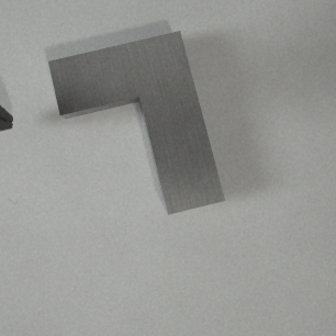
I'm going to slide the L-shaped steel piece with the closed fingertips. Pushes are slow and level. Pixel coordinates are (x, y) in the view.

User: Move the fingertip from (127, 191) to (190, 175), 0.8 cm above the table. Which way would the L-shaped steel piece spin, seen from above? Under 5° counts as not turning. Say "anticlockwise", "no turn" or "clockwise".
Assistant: anticlockwise
